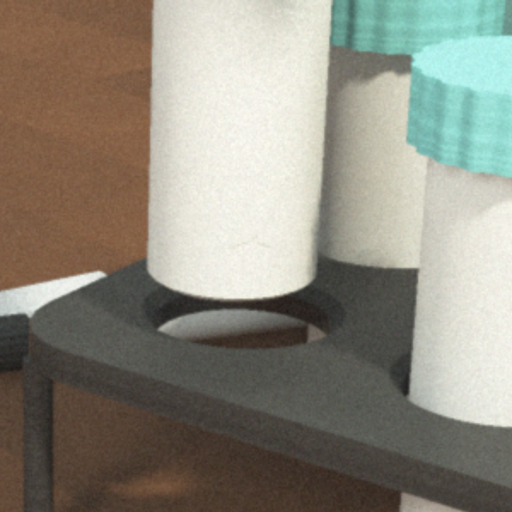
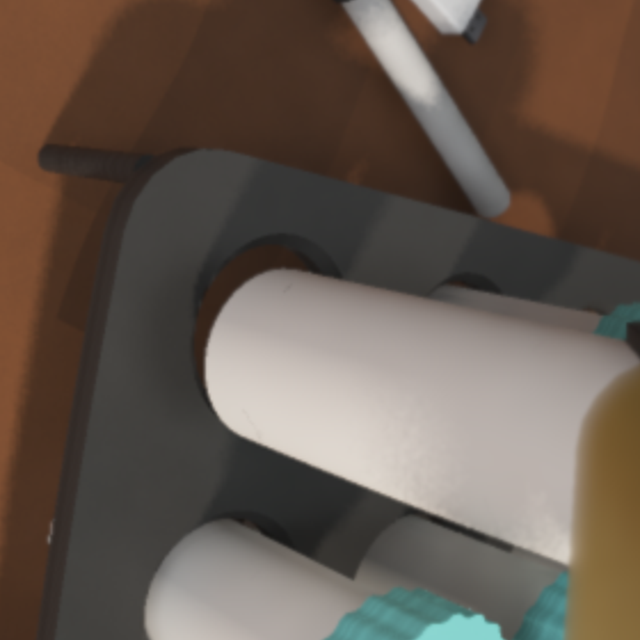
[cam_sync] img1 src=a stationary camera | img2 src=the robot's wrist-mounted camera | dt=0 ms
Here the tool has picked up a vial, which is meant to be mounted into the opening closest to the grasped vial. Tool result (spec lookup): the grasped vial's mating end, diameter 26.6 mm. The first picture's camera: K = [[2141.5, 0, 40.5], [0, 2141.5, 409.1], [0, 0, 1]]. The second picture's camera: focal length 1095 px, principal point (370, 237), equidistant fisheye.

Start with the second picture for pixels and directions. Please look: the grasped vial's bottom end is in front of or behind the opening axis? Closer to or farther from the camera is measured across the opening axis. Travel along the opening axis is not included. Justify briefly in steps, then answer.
The second picture: tip at (273, 354), opening at (275, 334)
The first picture: tip at (231, 274), opening at (243, 310)
Let g be the gap along the axis, d the offset away from the second picture's camera, and s the offset downward in the second picture
s ≈ 3.0 mm
In the second picture it looks 0.6 mm out along the axis: 0.65 g + 0.76 d - 0.01 s = 0.6
In the first picture it looks 5.6 mm out along the axis: 0.93 g + 0.28 d - 0.24 s = 5.6
Solving: g = 8.8 mm, d = -6.7 mm
So: In front
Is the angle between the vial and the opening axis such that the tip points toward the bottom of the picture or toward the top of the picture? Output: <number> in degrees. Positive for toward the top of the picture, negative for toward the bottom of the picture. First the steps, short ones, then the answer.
Tip at (273, 354)
50 mm back along its center line: (532, 433)
If it were straight, that would be at (532, 433)
The difference has a component of 0.0 px toward the top of the picture
At about 8.27 px/mm, that's 0.0 / 8.27 = 0.0 mm
Its back end leans asin(0.0 / 50) = 0° that way
So: 0
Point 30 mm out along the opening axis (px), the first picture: (250, 131)
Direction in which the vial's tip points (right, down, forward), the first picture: [0.00, 0.91, 0.41]
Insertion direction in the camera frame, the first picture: [0.00, 0.91, 0.41]
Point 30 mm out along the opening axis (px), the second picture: (406, 372)
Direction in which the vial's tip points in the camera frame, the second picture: [-0.69, -0.12, 0.72]
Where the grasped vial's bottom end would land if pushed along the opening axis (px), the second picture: (238, 343)
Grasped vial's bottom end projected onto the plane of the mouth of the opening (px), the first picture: (229, 325)
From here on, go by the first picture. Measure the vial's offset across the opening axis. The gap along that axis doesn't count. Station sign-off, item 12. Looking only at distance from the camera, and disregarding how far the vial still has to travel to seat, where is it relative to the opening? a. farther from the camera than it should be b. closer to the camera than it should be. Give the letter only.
b
